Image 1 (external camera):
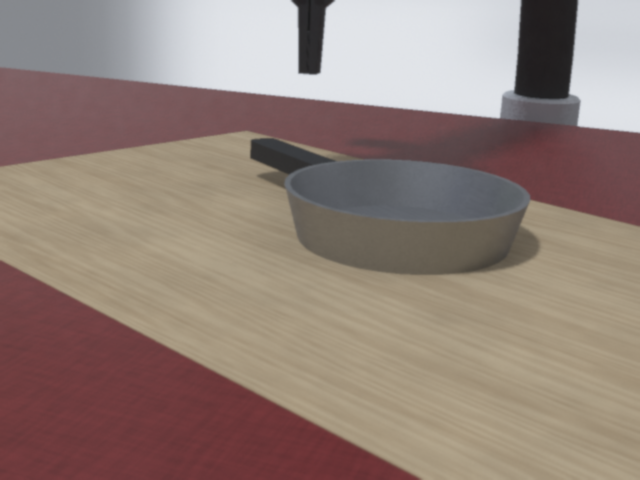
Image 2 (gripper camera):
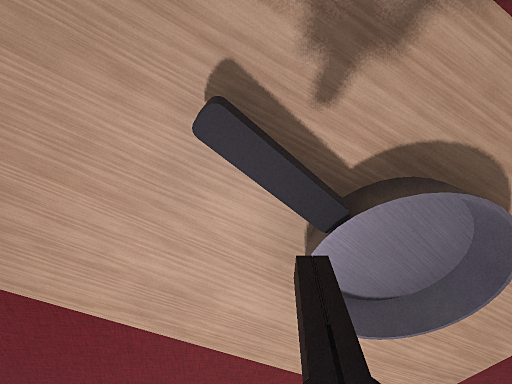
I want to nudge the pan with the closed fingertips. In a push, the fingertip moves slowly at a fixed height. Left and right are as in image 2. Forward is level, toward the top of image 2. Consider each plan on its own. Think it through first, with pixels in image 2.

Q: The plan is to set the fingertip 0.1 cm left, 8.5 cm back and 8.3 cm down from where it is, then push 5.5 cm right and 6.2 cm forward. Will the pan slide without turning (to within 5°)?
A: Center of mass: (386, 252)
Path: (282, 262) to (365, 198)
Looking along the push, its line passes 4.9 cm left of the center of mass.
Pushing on the left turns it clockwise.
Answer: No.

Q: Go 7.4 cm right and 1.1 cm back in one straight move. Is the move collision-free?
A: Path of the gripper's tip: (310, 267) to (479, 284)
Height above the table: 8.8 cm to 8.8 cm
Nothing is in the way.
Answer: Yes

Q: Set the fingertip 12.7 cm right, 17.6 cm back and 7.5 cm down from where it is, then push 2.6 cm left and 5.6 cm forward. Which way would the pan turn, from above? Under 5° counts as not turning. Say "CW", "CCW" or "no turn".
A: Center of mass: (386, 252)
Path: (409, 334) to (399, 297)
Looking along the push, its line passes 0.1 cm left of the center of mass.
That leaves almost no lever to turn it.
Answer: no turn
